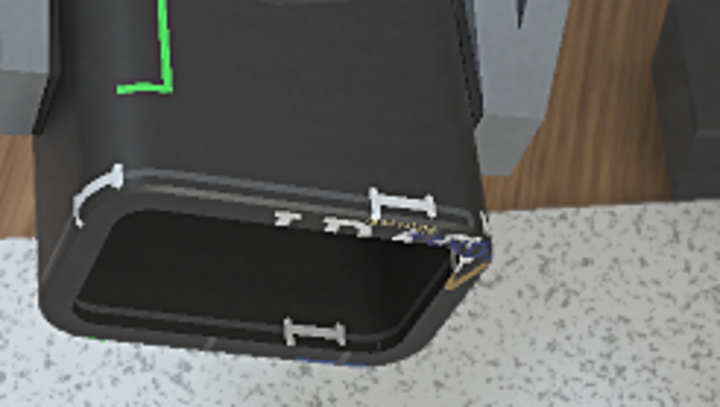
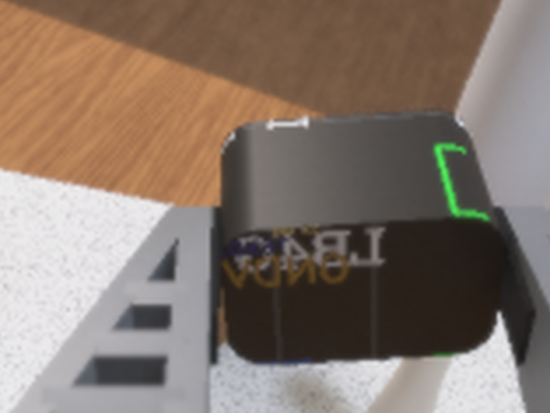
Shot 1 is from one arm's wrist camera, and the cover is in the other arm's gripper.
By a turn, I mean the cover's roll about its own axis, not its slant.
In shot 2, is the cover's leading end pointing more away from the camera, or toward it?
away

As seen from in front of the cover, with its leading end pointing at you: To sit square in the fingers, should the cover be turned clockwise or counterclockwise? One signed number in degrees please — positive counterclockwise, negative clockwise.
4

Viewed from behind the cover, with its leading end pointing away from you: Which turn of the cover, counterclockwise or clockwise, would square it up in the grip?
clockwise
